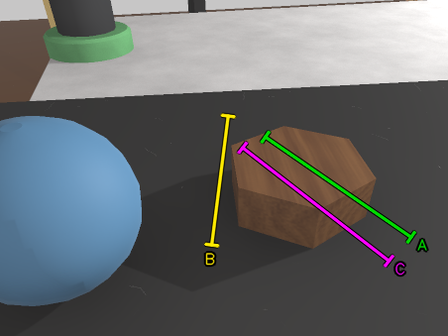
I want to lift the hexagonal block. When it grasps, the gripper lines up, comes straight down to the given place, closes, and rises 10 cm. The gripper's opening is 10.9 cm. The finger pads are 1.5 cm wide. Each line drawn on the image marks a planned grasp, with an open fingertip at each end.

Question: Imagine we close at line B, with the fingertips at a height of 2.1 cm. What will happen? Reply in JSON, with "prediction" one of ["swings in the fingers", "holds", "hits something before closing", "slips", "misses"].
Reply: {"prediction": "slips"}
